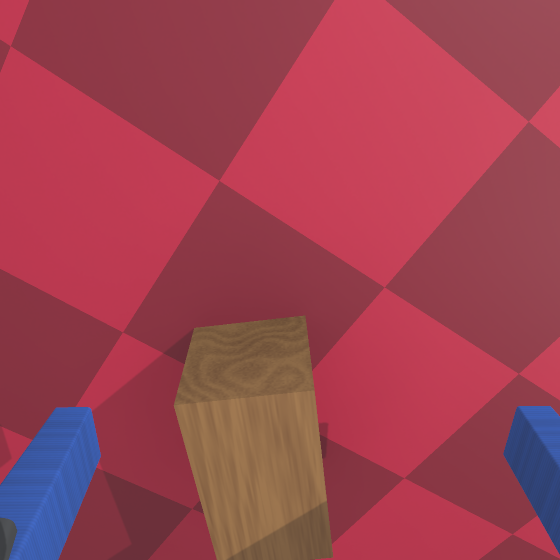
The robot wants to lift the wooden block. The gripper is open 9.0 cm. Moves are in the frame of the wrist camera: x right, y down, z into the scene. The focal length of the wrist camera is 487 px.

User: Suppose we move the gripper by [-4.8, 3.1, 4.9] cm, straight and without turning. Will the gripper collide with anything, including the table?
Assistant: Yes

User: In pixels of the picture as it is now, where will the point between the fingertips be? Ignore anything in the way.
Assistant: [145, 481]

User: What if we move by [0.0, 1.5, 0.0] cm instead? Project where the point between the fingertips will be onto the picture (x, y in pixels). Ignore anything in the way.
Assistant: [304, 503]

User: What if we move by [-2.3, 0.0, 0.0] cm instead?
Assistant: [199, 432]

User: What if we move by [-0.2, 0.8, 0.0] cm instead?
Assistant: [296, 469]

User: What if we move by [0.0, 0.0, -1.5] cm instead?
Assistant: [308, 457]

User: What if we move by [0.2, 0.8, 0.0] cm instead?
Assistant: [312, 470]

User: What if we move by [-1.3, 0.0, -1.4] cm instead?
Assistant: [240, 455]

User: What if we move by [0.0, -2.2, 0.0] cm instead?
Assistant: [304, 330]
